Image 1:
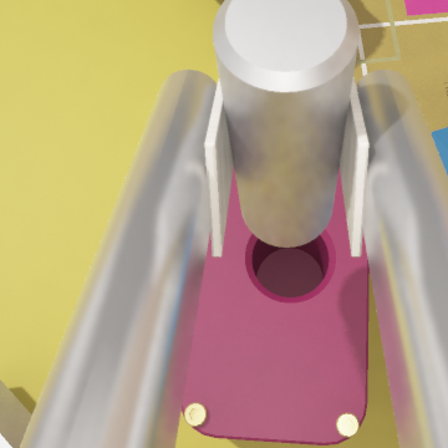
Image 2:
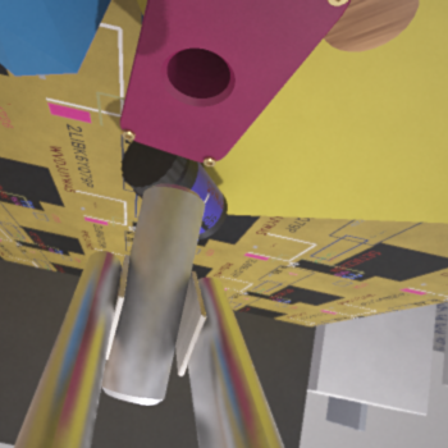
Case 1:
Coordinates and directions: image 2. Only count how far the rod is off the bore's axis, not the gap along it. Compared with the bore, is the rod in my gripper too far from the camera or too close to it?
It's too far from the camera.

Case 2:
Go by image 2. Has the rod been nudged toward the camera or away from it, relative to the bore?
Away from it

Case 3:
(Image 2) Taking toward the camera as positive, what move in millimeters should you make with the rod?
1.6 mm

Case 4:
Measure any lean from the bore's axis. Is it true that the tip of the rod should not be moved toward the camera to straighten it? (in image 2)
Yes

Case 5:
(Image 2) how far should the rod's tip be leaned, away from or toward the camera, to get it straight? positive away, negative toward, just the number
+5°

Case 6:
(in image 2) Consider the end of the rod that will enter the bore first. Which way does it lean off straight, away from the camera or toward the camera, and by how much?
Toward the camera, 5°

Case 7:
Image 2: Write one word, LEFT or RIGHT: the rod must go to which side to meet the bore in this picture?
LEFT
